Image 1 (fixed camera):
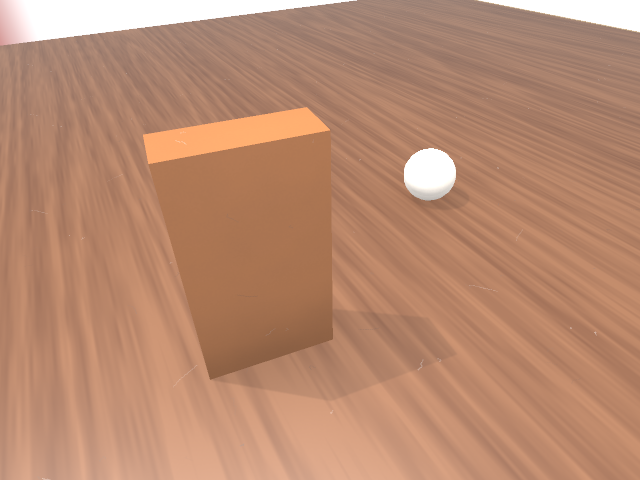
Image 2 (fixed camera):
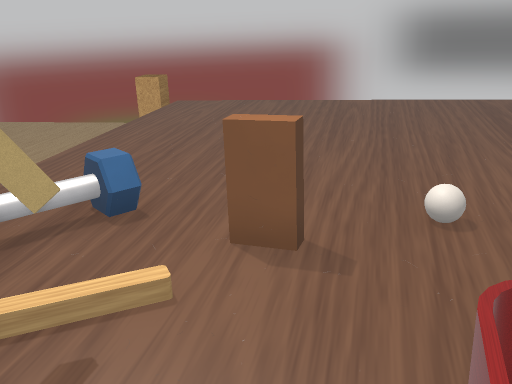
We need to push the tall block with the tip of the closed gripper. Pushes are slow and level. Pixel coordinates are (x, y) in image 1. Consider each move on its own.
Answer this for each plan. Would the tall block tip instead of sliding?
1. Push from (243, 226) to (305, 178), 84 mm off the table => Yes.
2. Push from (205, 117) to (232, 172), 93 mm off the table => Yes.
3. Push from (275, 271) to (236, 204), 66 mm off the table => Yes.
